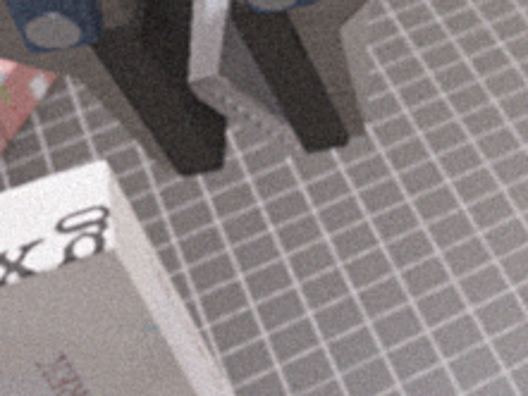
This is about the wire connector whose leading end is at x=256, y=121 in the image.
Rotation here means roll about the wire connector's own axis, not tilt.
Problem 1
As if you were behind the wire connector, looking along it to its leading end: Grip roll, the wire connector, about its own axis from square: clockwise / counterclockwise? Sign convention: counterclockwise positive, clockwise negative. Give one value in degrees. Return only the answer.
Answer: -18
